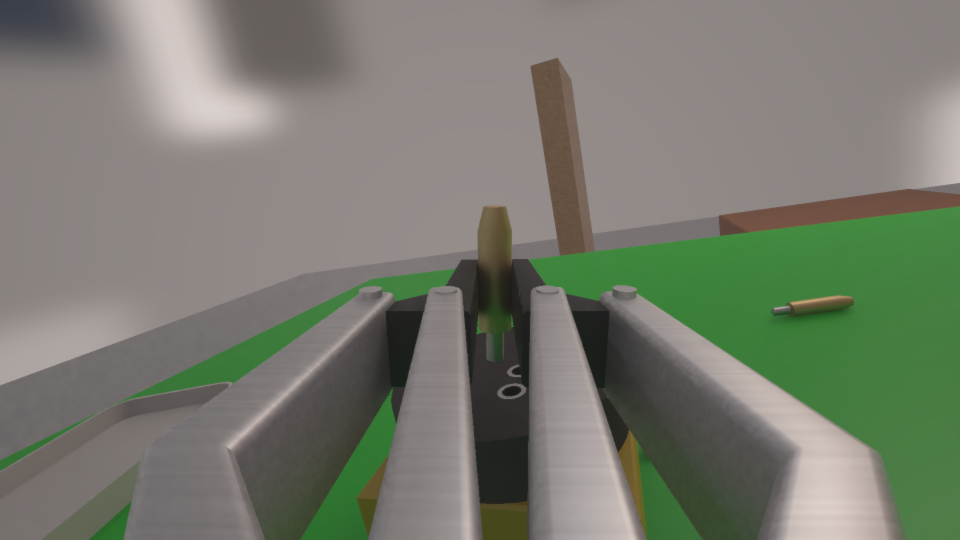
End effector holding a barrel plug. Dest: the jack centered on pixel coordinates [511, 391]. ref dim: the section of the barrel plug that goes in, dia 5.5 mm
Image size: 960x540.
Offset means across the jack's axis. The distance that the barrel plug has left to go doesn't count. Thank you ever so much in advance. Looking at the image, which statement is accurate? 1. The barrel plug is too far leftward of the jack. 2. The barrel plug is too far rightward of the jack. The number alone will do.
1

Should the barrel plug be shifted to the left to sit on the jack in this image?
No

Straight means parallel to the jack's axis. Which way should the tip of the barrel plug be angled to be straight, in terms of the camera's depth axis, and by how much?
Toward the camera, 2°

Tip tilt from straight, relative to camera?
2° away from the camera.

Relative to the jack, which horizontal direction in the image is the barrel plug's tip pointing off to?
Left

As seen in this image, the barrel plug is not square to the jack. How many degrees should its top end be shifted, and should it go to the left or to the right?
10 degrees, to the left

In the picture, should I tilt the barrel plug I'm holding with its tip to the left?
No

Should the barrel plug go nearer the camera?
Yes

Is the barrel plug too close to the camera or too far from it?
Too far

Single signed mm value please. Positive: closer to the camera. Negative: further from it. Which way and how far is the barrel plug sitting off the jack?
-3.6
